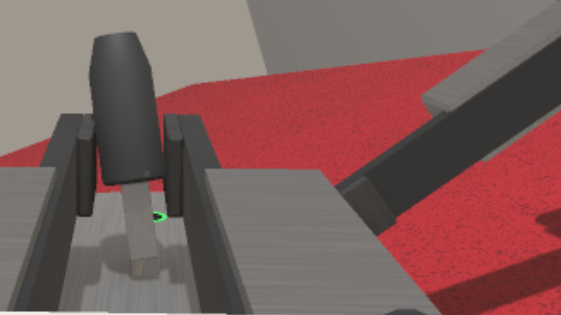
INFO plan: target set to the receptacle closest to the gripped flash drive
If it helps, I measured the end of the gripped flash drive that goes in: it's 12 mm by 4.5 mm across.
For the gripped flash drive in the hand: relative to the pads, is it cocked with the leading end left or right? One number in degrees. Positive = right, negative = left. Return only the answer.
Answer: 8

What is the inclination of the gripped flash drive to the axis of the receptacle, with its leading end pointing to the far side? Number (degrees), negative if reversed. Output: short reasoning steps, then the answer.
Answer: If it were straight, the gripped flash drive would be seen about 73° from end-on
It's seen about 84° from end-on
Its tail end leans 84 - 73 = 11° to the far side, so its leading end points to the near side
Final answer: -11

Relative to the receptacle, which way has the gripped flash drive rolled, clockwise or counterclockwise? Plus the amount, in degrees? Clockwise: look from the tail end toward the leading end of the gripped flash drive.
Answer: 1° counterclockwise

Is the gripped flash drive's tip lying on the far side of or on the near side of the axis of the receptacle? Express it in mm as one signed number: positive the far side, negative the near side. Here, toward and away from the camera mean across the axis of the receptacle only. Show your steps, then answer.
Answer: Leading end at (144, 255), receptacle at (144, 263)
Gap along the axis ≈ 2.5 mm
Pushed straight in, it lands at (145, 269)
Its miss has a component of 6.4 px to the near side
Scale that way ≈ 1.94 px/mm
Offset = 6.4 / 1.94 = 3.3 mm
Final answer: -3.3

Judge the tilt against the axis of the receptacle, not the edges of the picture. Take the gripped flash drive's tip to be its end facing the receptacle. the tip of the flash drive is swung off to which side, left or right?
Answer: right

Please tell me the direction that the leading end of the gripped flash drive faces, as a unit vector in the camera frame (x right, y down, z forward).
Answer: [0.13, 0.98, -0.13]

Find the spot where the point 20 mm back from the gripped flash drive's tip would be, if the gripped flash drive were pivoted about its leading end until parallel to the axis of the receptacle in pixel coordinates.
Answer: (141, 134)
